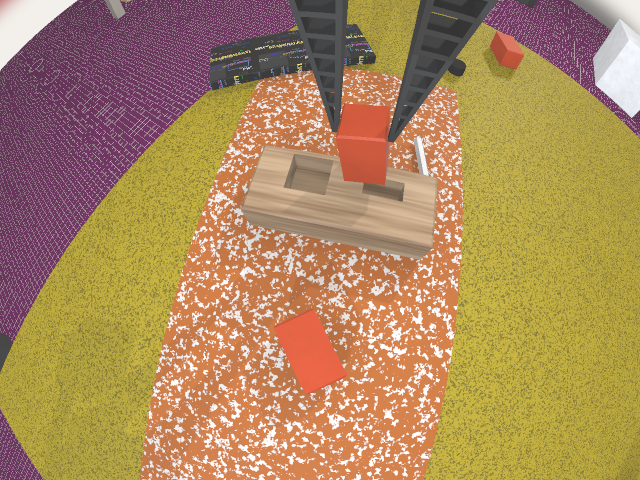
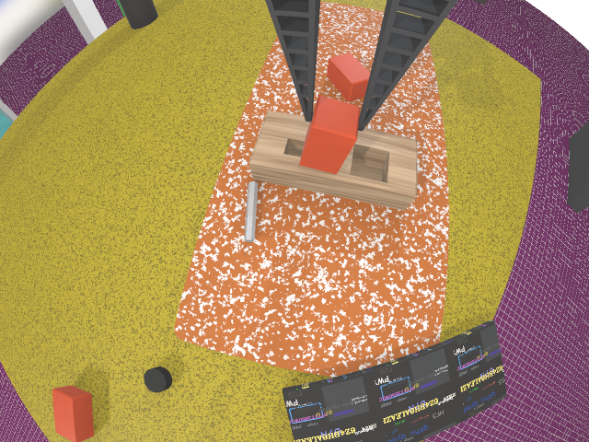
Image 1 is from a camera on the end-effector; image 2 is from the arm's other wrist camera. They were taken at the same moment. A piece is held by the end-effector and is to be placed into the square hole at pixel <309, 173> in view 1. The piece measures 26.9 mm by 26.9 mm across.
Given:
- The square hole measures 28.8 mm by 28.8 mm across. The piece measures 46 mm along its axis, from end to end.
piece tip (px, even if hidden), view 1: [367, 166]
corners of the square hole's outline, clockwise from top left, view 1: [294, 153], [333, 160], [325, 195], [283, 187]
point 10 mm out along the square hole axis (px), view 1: [308, 165]
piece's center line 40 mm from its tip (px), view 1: [364, 127]
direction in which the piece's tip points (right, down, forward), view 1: [0.17, 0.36, 0.92]
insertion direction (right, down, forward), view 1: [0.01, 0.34, 0.94]
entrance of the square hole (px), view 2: [370, 162]
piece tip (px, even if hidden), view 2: [320, 155]
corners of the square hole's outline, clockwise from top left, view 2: [354, 143], [389, 151], [387, 182], [349, 174]
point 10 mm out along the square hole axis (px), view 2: [373, 155]
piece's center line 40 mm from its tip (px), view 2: [335, 121]
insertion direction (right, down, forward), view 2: [0.01, 0.34, 0.94]
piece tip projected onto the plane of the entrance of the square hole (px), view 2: [319, 161]
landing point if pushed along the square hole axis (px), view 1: [365, 173]
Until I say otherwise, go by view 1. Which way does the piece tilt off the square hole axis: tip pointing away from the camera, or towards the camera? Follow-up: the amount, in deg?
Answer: towards, 1°
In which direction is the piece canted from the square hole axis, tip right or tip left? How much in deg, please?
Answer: right, 9°
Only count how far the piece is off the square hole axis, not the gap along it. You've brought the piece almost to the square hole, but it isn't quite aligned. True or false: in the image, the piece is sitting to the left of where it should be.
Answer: False
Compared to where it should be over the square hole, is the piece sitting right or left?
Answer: right
